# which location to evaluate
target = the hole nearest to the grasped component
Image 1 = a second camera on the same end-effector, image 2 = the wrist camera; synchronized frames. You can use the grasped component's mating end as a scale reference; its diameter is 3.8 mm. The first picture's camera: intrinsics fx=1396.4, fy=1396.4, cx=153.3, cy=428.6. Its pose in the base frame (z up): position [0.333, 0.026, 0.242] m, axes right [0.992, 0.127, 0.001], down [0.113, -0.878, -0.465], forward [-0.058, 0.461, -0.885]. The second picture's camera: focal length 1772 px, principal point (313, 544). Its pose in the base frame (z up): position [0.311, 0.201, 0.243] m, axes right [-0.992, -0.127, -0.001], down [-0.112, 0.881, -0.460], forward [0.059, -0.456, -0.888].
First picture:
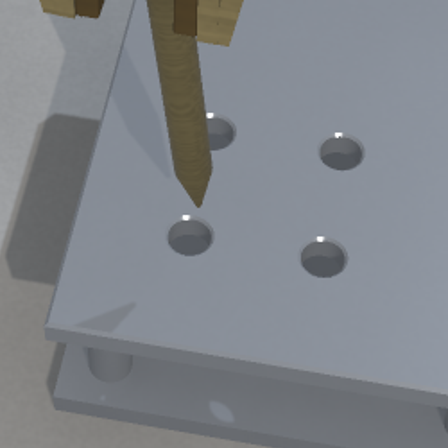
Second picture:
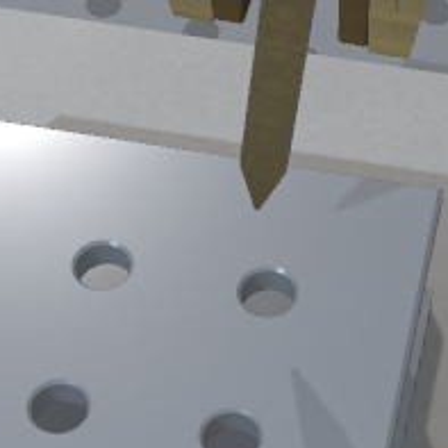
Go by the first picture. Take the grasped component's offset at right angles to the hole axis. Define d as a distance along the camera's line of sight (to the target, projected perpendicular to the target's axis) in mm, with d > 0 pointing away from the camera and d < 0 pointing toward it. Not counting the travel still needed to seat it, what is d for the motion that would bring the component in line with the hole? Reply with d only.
2.3

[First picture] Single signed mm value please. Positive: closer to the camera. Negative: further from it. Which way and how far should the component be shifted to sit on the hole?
-2.3

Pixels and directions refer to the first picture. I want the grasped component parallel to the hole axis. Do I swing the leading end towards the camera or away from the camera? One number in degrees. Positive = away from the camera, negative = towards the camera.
1.4

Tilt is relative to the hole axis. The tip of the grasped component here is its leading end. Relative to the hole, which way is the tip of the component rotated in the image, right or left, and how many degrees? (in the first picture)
Right, 6.9 degrees

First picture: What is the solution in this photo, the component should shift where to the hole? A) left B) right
A

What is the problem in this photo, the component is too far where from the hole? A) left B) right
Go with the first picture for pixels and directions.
B
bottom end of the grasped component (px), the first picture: (198, 205)
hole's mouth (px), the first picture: (189, 235)
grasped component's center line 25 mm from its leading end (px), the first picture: (172, 22)
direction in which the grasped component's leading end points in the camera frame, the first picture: [0.12, 0.49, 0.86]
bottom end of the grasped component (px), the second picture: (257, 207)
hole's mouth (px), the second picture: (268, 291)
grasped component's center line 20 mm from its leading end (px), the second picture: (282, 37)
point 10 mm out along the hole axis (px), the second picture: (265, 217)
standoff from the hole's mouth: 8.4 mm
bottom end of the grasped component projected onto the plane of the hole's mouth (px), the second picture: (260, 269)
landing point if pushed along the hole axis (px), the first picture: (196, 253)

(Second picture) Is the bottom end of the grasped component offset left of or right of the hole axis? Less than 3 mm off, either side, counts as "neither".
neither

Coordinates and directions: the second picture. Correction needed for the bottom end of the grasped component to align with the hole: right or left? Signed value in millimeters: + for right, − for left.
0.6
